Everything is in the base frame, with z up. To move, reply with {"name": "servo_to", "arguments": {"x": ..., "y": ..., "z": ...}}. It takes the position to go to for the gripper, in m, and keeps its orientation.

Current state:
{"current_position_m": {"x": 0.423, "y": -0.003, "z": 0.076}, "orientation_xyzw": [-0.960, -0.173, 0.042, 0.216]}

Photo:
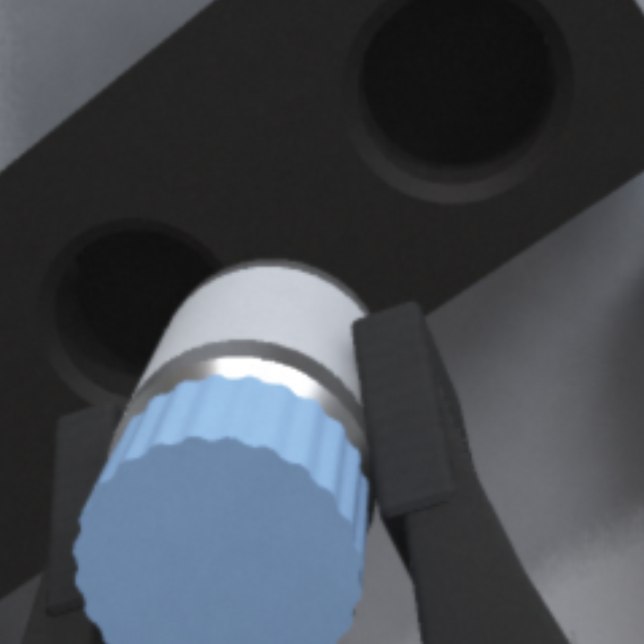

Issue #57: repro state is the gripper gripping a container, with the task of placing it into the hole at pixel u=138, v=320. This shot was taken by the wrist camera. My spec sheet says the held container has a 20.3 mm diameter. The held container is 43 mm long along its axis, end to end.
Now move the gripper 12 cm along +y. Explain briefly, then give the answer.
Now at {"x": 0.423, "y": -0.003, "z": 0.076}
Move by {"x": 0.000, "y": 0.120, "z": 0.000}
x: 0.423 + 0.000 = 0.423
y: -0.003 + 0.120 = 0.117
z: 0.076 + 0.000 = 0.076
Answer: {"name": "servo_to", "arguments": {"x": 0.423, "y": 0.117, "z": 0.076}}

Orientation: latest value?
[-0.960, -0.173, 0.042, 0.216]
